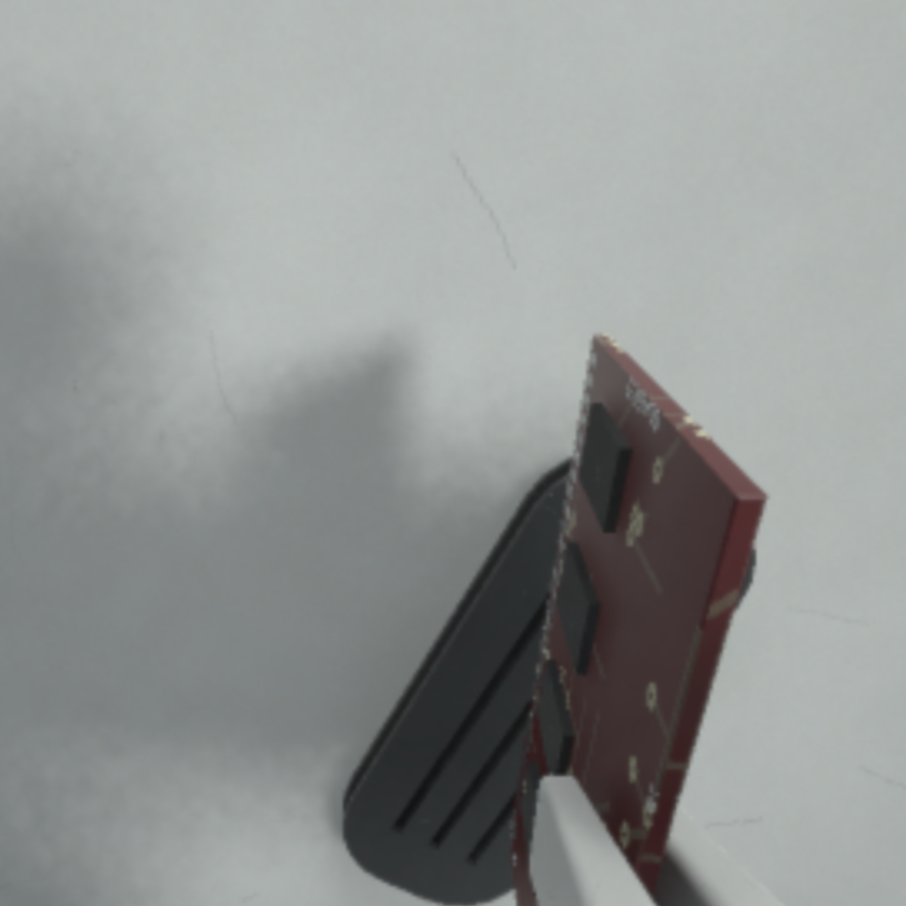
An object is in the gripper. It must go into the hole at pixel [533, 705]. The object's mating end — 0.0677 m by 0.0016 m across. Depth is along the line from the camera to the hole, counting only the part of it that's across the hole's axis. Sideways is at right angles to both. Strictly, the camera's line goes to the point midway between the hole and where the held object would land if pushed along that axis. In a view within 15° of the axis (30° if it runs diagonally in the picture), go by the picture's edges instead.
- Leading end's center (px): [550, 626]
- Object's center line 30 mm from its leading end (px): [592, 795]
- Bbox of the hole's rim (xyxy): [429, 532, 659, 846]
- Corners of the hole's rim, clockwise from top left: [647, 532], [659, 538], [439, 846], [429, 842]
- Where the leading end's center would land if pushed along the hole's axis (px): [508, 542]
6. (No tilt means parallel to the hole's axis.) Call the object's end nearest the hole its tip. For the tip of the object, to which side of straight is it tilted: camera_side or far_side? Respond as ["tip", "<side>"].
["tip", "camera_side"]
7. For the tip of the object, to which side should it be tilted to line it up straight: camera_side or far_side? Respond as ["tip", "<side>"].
["tip", "far_side"]
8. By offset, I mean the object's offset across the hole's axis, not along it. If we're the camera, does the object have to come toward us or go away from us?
away from us
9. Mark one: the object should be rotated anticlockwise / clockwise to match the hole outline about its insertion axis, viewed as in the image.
clockwise
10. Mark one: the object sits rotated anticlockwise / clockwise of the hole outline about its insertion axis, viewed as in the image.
anticlockwise
